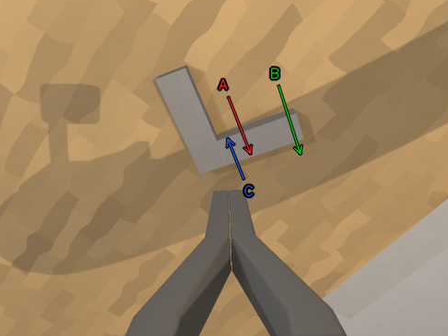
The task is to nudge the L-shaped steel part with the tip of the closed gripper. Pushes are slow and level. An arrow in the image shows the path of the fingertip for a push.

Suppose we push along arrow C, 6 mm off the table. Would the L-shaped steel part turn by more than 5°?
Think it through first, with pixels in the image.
The push goes from (243, 179) to (227, 139).
In the image, it goes mostly up.
The center of mass is at (222, 128).
The push's line passes through the center of mass.
Pushing up, through the center of mass, slides it with almost no turn.
Answer: No.
